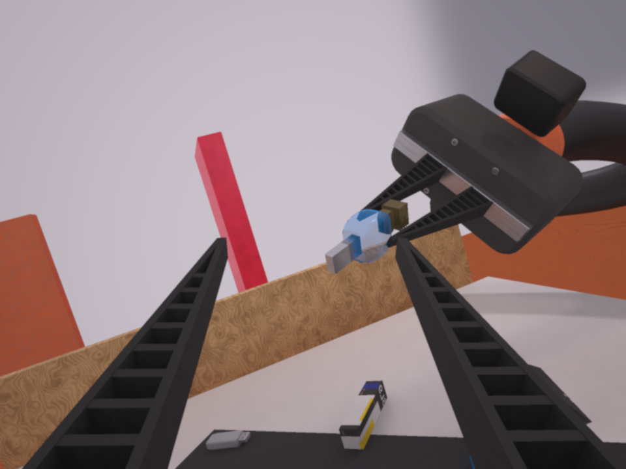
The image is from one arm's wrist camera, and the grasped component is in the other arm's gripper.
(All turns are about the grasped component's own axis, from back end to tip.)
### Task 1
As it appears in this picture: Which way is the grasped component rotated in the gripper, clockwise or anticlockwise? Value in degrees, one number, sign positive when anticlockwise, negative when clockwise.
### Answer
+29
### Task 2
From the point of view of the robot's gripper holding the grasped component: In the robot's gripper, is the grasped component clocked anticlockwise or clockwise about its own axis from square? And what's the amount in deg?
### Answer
clockwise, 29°
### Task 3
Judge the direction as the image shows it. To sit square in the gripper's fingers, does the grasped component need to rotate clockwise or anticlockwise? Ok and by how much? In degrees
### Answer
clockwise, 29°
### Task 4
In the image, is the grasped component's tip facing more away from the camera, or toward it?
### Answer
toward
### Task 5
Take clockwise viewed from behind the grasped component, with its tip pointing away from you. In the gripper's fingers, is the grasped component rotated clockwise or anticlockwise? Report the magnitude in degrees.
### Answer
clockwise, 29°
